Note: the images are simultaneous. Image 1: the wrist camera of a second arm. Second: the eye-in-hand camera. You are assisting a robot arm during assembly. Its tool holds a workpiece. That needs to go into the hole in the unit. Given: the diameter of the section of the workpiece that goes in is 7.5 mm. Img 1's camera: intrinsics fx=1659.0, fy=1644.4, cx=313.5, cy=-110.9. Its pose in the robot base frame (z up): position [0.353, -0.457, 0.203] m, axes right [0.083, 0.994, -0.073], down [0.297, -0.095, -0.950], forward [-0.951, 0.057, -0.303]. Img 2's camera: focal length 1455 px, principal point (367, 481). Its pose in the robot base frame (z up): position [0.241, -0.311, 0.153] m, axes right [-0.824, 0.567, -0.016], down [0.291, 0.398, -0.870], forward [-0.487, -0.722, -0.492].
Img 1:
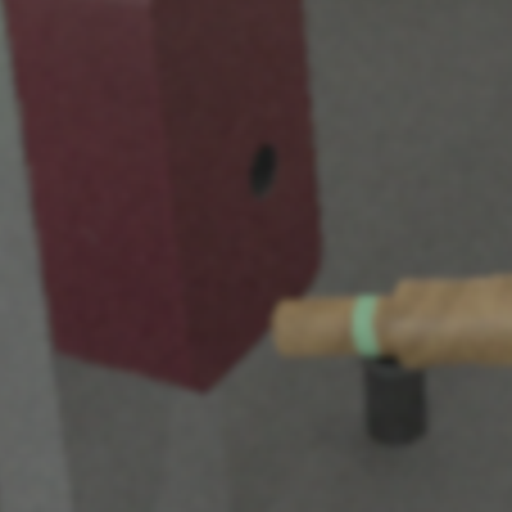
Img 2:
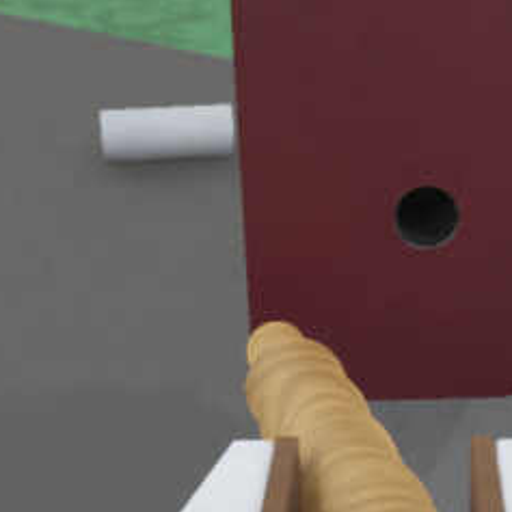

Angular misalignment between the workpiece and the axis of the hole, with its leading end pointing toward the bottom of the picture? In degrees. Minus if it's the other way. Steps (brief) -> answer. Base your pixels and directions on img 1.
Leading end at (284, 329)
30 mm back along its center line: (496, 321)
If it were straight, that would be at (489, 378)
The difference has a component of 57.6 px toward the top of the picture
At about 8.01 px/mm, that's 57.6 / 8.01 = 7.2 mm
Its rear end leans asin(7.2 / 30) = 14° that way, so its leading end points toward the bottom of the picture
Answer: +14
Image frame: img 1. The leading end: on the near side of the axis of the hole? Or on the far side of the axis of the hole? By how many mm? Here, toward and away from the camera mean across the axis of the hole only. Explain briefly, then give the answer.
Img 1: leading end at (284, 329), hole at (263, 170)
Img 2: leading end at (276, 350), hole at (426, 217)
Let g be the gap along the axis, d the offset away from img 1's camera, and s the offset downward in img 1
s ≈ 20.9 mm
In img 1 it looks 6.9 mm out along the axis: 0.88 g + 0.48 d - 0.02 s = 6.9
In img 2 it looks -21.1 mm across the axis (right is positive): 0.73 d - 0.69 s = -21.1
Solving: g = 13.3 mm, d = -9.1 mm
Answer: 9.1 mm to the near side
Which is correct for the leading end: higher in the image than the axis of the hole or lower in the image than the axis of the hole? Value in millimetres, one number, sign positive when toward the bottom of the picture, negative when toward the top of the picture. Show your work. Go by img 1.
Leading end at (284, 329), hole at (263, 170)
Gap along the axis ≈ 13.5 mm
Pushed straight in, it lands at (200, 308)
Its miss has a component of 148.0 px toward the bottom of the picture
Scale that way ≈ 7.1 px/mm
Offset = 148.0 / 7.1 = 20.8 mm
Answer: +20.8
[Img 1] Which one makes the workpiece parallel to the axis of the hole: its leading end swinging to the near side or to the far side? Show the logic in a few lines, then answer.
If it were straight, the workpiece would be seen about 63° from end-on
It's seen about 65° from end-on
Its rear end leans 65 - 63 = 2° to the far side, so its leading end points to the near side
Answer: far side
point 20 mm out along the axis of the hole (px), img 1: (385, 194)
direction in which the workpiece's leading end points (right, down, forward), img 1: [-0.92, 0.14, 0.38]
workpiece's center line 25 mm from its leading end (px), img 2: (305, 404)
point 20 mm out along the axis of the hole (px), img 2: (436, 275)
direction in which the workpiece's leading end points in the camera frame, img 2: [-0.18, -0.32, 0.93]
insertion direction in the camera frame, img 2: [-0.02, -0.49, 0.87]
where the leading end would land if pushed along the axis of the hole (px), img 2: (280, 308)
